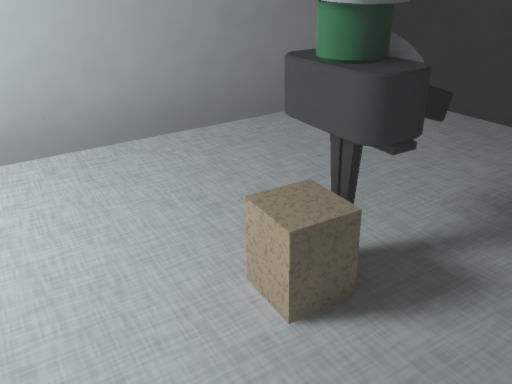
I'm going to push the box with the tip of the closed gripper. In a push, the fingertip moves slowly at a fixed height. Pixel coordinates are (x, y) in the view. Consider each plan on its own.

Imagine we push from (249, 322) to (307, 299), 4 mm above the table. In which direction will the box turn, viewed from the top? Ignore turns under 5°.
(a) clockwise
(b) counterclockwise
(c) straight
b

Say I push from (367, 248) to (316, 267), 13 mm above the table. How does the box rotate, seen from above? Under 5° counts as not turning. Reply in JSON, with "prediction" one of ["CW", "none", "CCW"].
{"prediction": "none"}

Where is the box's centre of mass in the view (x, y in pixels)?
(300, 247)
